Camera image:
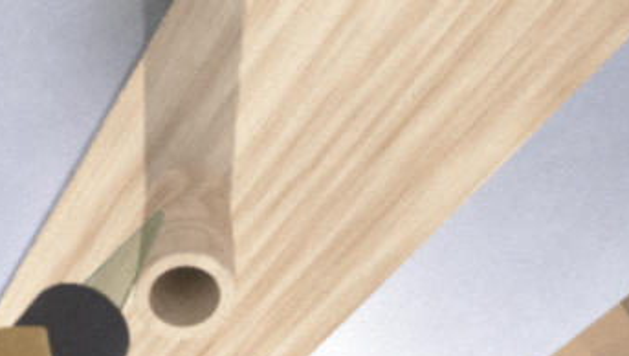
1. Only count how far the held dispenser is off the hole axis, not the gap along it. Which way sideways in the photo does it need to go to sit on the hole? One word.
right

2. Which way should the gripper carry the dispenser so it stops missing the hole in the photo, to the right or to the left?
It should carry it to the right.

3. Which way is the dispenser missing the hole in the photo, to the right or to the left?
It's missing it to the left.

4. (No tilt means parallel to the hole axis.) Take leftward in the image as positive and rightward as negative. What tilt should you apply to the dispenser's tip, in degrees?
15°

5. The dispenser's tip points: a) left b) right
b

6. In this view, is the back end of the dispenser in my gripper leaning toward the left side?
Yes

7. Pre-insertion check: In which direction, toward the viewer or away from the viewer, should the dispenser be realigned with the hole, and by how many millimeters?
Away from the viewer, 17.0 mm

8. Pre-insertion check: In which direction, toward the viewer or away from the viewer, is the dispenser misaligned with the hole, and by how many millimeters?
Toward the viewer, 17.0 mm
